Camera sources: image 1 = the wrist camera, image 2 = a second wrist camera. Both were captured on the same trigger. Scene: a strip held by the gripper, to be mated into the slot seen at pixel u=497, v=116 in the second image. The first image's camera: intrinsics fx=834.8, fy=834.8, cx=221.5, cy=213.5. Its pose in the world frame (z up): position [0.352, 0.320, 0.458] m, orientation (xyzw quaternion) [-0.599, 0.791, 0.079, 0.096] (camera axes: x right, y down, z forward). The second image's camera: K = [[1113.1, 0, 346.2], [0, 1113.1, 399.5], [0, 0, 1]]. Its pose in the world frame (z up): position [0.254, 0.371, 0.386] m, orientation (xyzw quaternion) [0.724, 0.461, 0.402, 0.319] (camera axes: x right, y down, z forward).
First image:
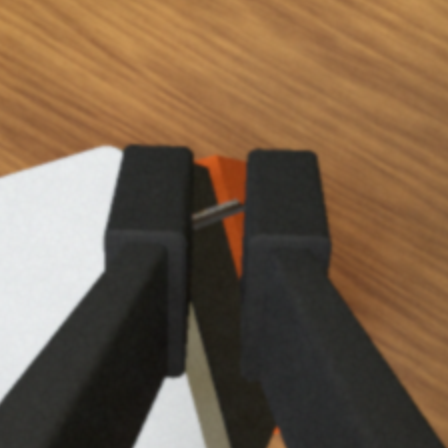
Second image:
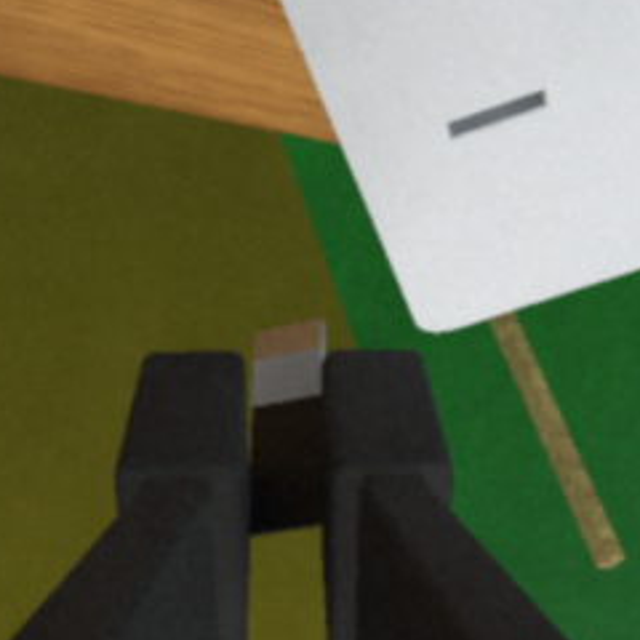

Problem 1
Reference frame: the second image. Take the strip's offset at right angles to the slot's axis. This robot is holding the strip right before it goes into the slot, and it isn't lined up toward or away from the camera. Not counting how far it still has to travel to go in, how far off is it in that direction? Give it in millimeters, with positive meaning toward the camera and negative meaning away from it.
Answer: -21.9 mm
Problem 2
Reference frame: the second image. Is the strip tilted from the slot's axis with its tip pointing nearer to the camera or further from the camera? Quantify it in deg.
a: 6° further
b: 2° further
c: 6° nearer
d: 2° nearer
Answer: a
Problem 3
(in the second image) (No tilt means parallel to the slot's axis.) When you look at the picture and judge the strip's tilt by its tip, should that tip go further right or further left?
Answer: The tip should go further left.
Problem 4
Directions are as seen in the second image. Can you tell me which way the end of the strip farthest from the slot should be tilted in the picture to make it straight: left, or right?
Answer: Right
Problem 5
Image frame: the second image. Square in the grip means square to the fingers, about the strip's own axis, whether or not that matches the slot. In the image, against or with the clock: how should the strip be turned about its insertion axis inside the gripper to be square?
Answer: with the clock
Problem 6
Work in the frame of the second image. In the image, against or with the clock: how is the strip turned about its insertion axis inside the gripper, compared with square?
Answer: against the clock
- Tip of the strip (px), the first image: (214, 210)
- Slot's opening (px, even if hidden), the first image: (98, 358)
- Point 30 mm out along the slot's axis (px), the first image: (33, 390)
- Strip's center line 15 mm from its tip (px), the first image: (217, 214)
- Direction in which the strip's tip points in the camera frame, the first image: [-0.04, -0.05, 1.00]
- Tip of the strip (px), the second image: (290, 327)
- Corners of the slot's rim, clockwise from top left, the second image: (447, 124), (543, 91), (546, 107), (451, 140)
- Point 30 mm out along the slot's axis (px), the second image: (594, 377)
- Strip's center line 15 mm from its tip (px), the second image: (286, 440)
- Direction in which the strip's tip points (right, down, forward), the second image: [0.00, -0.85, 0.53]
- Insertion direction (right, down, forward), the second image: [-0.21, -0.86, 0.46]
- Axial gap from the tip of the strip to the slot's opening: 2.8 mm
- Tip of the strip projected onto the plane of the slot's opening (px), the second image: (285, 308)
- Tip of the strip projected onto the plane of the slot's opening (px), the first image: (216, 210)
